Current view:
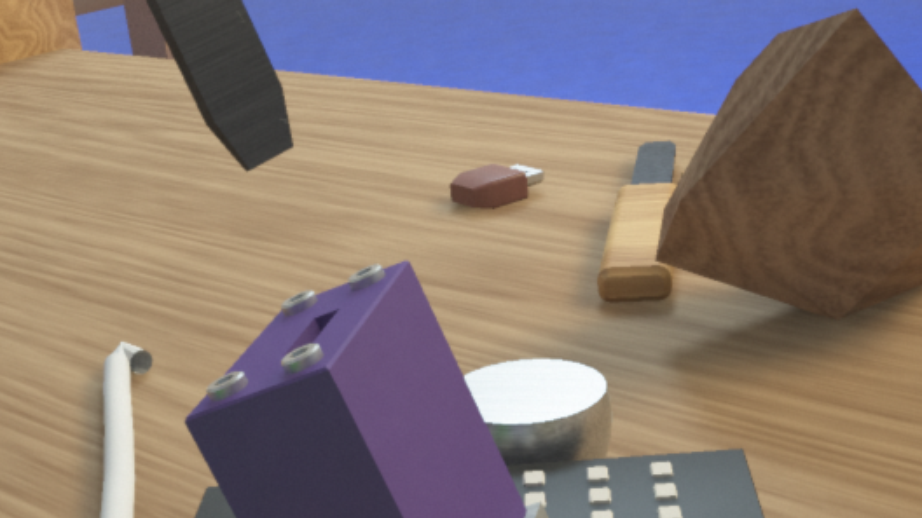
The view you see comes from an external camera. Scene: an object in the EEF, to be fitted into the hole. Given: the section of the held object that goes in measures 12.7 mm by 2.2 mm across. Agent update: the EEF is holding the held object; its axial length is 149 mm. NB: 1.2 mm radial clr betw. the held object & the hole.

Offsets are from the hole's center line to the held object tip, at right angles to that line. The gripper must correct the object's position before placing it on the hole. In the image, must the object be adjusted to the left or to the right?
To the left
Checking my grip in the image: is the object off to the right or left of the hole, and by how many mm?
Right, 6 mm
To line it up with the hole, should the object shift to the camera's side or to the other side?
the other side
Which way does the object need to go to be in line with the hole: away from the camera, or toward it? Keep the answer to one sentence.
It needs to go away from the camera.
